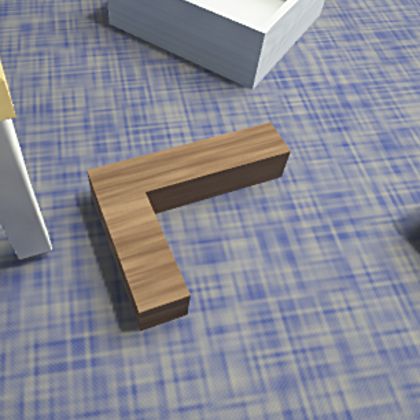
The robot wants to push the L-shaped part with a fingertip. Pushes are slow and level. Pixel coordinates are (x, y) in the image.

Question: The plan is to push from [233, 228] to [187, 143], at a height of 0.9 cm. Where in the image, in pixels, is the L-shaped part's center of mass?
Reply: [174, 202]

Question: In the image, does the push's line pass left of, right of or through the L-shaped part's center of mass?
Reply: Right of it

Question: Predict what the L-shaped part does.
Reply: It slides, and turns counterclockwise by about 25° (seen from above).
